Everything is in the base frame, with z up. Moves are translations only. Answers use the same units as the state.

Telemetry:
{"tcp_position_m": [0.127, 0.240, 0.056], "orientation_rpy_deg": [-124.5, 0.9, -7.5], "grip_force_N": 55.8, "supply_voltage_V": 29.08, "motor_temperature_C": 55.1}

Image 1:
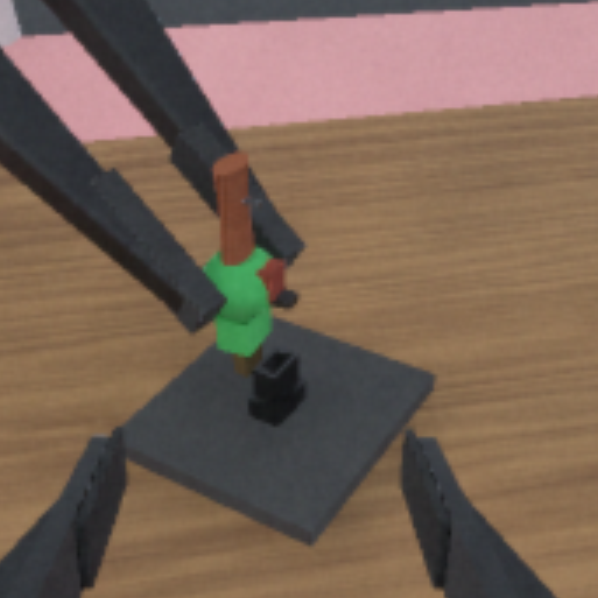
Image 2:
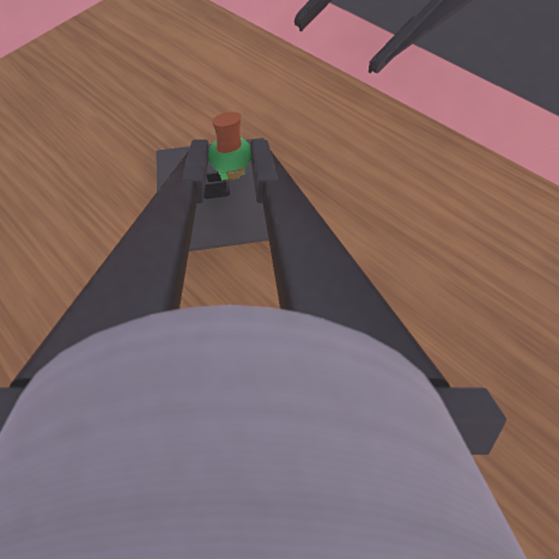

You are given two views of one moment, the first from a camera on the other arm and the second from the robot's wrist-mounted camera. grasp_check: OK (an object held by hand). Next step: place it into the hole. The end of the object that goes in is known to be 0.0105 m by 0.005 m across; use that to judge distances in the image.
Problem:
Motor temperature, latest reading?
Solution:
55.1 C
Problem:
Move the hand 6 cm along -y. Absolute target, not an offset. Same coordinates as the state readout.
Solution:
[0.127, 0.180, 0.056]
